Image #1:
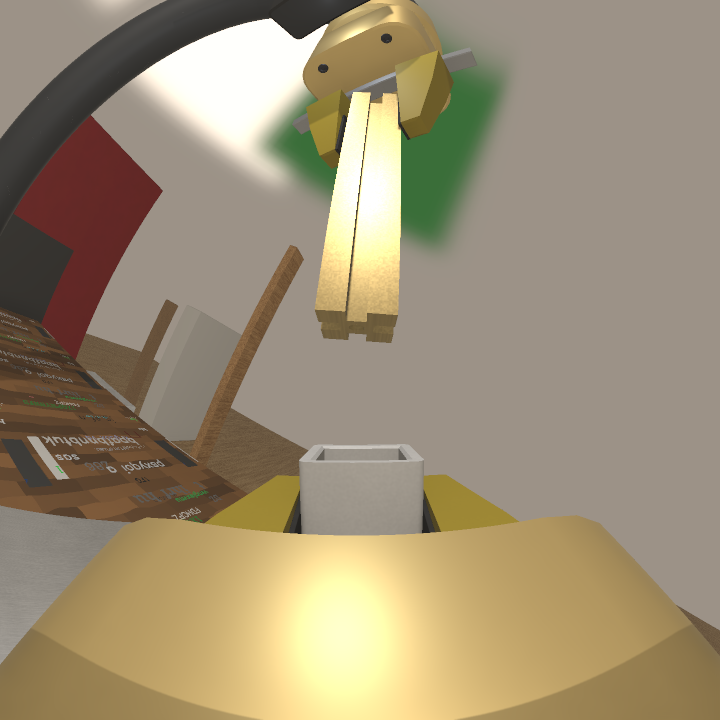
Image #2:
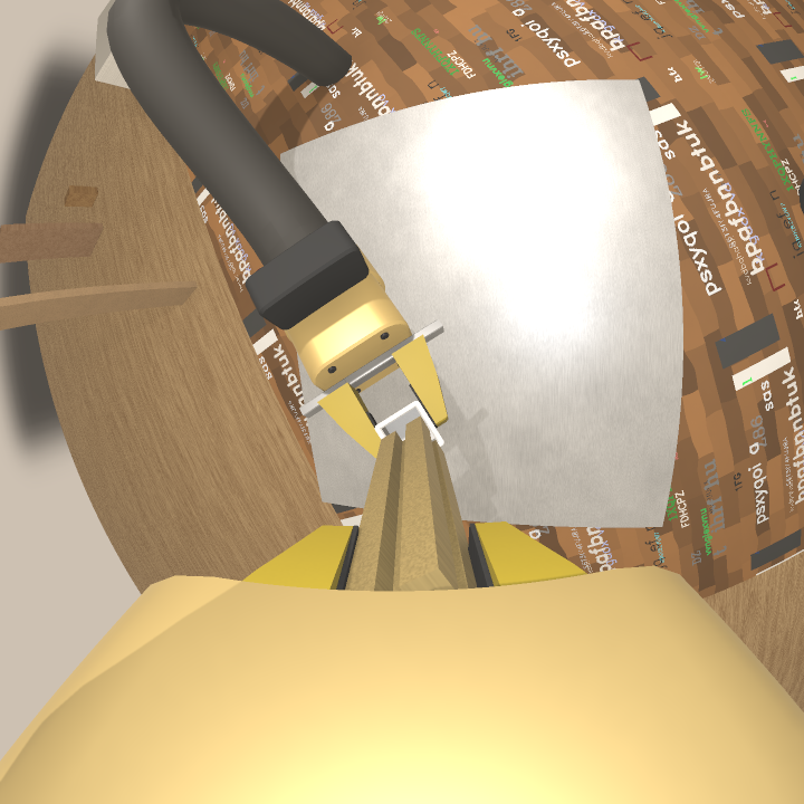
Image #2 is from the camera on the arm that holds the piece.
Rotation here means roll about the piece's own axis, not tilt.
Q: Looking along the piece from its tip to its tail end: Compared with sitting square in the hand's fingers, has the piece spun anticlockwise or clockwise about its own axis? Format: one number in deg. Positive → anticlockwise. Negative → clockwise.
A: -30.4
